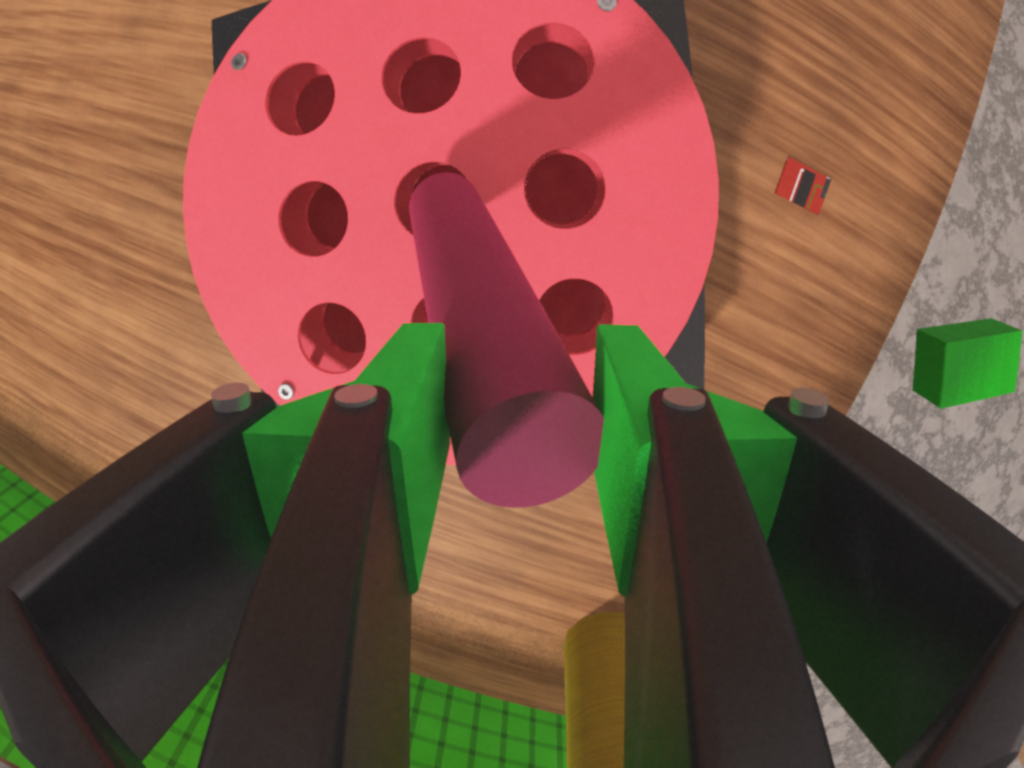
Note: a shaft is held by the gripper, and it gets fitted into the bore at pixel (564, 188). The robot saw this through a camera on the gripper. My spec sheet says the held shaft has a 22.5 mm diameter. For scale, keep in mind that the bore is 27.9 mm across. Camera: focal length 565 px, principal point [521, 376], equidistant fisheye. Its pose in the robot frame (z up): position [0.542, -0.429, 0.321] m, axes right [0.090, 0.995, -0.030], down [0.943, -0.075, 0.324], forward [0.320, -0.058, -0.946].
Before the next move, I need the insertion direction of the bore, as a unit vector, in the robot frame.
[0.00, 0.00, -1.00]
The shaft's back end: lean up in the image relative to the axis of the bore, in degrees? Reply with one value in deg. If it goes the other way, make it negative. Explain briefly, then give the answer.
Leading end at [444, 206]
50 mm back along its center line: [467, 269]
If it were straight, that would be at [409, 213]
The difference has a component of 58.8 px down in the image
At about 4.26 px/mm, that's 58.8 / 4.26 = 13.8 mm
Its back end leans asin(13.8 / 50) = 16° that way, so its leading end points up in the image
Final answer: -16
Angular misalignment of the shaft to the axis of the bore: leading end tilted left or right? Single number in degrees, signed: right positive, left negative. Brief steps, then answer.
Leading end at [444, 206]
50 mm back along its center line: [467, 269]
If it were straight, that would be at [409, 213]
The difference has a component of 53.7 px right
At about 4.24 px/mm, that's 53.7 / 4.24 = 12.7 mm
Its back end leans asin(12.7 / 50) = 15° that way, so its leading end points left
Final answer: -15
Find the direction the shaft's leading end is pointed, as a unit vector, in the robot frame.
[-0.30, -0.23, -0.93]
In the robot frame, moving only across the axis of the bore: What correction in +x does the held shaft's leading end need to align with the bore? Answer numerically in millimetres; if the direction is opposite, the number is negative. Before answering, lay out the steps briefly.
Move right ≈ 38.3 mm, along [0.09, 1.00, 0.00]
Move down in the image ≈ -5.6 mm, along [1.00, -0.09, 0.00]
x: 38.3 × 0.09 + -5.6 × 1.0 = -2.2 mm
Final answer: -2.2
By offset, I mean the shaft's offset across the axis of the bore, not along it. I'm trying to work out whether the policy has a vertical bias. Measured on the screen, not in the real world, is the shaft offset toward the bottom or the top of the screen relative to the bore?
Bottom
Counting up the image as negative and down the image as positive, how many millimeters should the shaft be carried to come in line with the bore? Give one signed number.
-5.6 mm
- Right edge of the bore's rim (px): [605, 189]
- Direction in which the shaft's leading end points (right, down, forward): [-0.23, -0.56, 0.79]
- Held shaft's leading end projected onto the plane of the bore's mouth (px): [452, 205]
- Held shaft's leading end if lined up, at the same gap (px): [567, 188]
